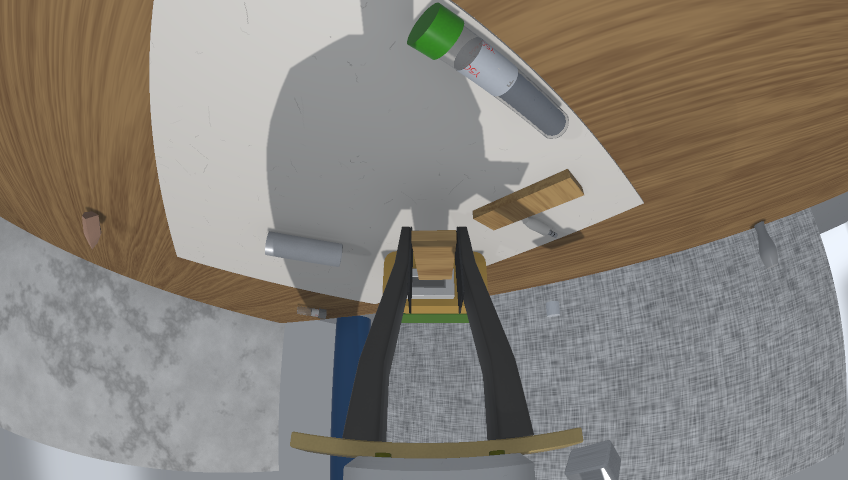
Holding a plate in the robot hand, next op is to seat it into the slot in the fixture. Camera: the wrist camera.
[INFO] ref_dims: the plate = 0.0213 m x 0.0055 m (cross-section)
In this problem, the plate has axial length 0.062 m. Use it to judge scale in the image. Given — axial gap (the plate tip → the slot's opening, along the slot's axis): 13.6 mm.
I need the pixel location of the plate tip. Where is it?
[435, 275]

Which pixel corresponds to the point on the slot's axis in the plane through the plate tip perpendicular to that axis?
[428, 275]

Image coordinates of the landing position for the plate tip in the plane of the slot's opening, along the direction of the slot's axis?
[434, 281]

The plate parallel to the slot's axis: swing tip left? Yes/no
yes

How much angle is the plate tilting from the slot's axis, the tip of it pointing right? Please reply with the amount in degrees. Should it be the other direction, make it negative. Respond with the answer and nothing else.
+2.2

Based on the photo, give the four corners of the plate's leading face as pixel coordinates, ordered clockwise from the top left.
[419, 272], [451, 271], [451, 279], [418, 280]

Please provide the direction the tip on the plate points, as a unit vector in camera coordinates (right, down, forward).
[0.04, 0.42, 0.91]

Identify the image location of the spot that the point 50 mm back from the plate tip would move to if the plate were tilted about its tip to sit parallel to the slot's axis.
[438, 245]

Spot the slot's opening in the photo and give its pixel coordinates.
[428, 281]

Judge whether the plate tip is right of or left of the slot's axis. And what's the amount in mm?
right, 4 mm

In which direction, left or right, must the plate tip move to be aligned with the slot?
left

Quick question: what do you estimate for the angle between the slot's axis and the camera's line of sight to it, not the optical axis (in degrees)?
16.9°
